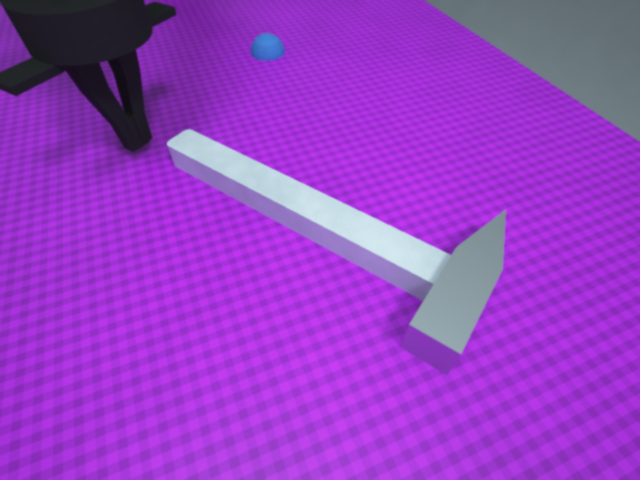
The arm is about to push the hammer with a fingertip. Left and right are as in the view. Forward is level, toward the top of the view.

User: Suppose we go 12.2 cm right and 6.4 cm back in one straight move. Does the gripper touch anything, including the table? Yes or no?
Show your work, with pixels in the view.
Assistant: Path of the gripper's tip: (138, 143) to (286, 199)
Height above the table: 1.0 cm to 1.0 cm
After 2.5 cm, a finger hits the hammer at (169, 140).
Answer: Yes
